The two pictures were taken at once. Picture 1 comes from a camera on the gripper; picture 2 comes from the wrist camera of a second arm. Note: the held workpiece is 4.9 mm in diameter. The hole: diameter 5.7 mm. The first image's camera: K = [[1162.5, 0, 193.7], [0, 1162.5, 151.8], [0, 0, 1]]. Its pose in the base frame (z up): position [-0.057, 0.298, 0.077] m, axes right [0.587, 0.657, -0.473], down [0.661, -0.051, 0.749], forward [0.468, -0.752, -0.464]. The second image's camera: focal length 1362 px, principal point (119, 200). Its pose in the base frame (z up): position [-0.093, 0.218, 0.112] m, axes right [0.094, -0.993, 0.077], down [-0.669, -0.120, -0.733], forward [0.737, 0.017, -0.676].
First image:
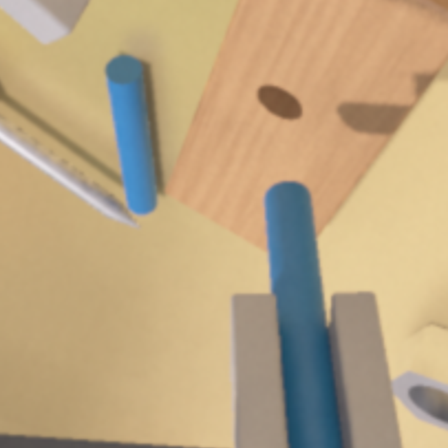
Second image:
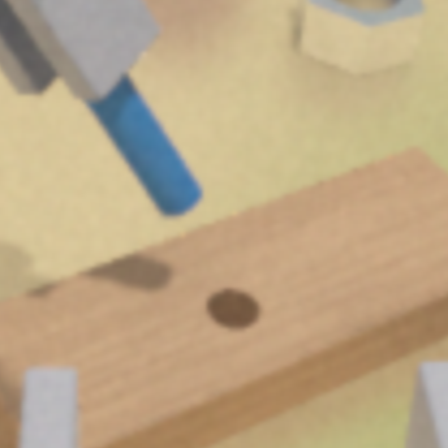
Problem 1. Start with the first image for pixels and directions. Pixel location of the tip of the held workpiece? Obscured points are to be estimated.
(287, 198)
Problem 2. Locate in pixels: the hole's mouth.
(279, 102)
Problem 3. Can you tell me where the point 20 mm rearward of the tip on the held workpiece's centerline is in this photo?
(302, 345)
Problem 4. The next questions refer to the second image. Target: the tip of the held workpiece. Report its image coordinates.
(181, 200)
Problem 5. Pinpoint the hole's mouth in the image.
(233, 309)
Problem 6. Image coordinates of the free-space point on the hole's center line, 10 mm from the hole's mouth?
(246, 240)
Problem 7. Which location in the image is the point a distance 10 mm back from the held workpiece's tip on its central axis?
(132, 127)
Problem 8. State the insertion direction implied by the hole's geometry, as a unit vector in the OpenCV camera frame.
[-0.08, 0.73, 0.68]
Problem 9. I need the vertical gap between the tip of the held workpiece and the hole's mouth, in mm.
12.2 mm
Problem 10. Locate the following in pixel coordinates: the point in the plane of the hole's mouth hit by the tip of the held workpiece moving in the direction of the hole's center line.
(168, 285)
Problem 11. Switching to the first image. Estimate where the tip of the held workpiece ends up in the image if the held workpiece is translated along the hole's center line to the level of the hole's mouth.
(337, 111)
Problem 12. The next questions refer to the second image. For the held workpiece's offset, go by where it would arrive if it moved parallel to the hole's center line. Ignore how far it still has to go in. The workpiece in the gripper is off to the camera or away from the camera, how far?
Away from the camera, 1.7 mm.
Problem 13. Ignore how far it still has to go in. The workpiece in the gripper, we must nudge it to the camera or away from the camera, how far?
To the camera, 1.7 mm.
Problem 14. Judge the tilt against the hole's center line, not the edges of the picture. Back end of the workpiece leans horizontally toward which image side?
Left
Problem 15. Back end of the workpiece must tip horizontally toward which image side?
Right
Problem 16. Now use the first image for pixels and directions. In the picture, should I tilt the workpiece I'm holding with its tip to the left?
No
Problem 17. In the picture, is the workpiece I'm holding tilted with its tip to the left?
Yes
